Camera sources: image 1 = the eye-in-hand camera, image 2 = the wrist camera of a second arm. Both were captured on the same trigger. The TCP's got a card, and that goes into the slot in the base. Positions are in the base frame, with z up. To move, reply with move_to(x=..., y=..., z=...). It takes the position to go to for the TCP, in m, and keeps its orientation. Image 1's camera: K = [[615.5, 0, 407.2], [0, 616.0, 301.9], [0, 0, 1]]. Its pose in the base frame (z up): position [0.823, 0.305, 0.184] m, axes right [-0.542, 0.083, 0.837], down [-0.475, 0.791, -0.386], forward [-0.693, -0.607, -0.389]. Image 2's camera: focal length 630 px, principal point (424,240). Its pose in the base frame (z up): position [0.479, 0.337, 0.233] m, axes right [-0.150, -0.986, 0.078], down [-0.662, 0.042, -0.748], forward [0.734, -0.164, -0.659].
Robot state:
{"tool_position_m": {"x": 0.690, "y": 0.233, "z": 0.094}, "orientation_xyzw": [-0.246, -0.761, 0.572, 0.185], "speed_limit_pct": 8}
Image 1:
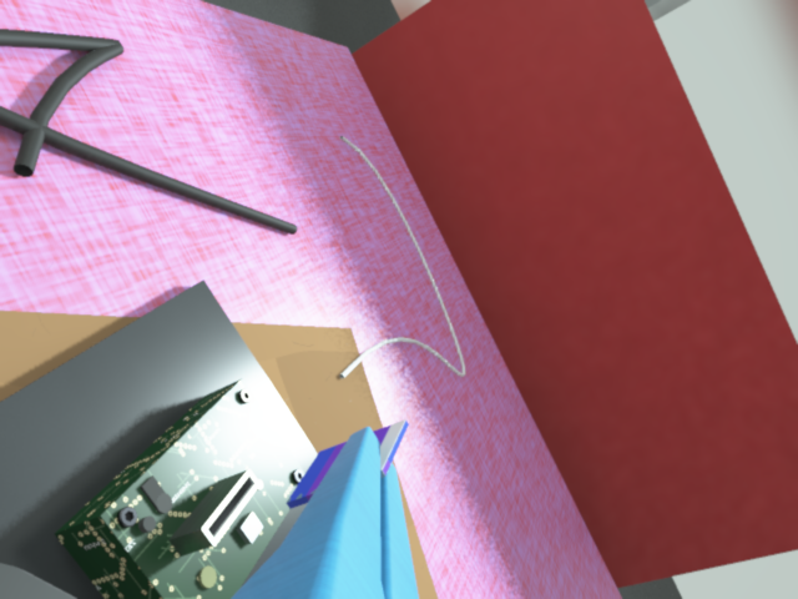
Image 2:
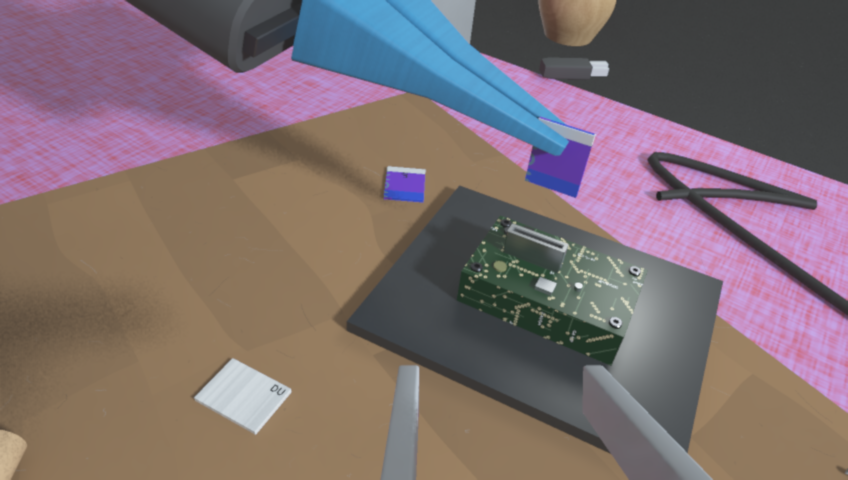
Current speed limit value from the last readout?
8%
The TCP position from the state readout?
{"x": 0.690, "y": 0.233, "z": 0.094}
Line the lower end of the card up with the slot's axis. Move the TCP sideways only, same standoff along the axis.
move_to(x=0.690, y=0.233, z=0.094)
